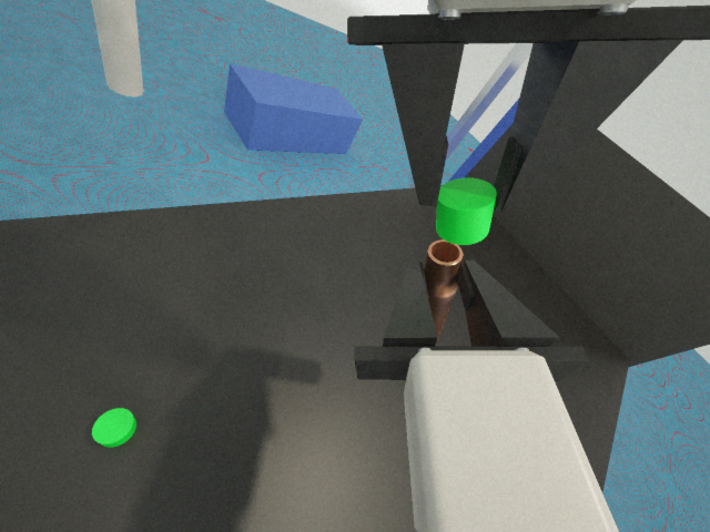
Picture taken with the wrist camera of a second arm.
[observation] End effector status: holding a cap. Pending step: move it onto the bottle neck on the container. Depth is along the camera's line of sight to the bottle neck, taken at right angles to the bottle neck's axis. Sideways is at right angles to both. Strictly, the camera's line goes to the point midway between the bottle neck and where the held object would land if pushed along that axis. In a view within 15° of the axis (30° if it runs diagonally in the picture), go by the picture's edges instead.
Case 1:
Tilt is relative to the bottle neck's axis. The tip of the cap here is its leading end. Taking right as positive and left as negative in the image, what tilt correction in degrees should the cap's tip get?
-8°
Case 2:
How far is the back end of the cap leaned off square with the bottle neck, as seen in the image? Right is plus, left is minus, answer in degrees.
-8°
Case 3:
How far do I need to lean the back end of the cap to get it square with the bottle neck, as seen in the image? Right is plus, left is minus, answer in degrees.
8°
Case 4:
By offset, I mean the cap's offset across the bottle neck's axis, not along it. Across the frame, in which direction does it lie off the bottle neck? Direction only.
right
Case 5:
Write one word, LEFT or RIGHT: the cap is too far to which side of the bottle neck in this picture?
RIGHT
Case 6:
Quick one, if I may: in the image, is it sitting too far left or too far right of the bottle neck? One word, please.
right
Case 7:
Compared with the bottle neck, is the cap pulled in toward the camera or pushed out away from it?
Pulled in
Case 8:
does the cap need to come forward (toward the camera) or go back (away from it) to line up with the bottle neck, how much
back, 2.5 mm
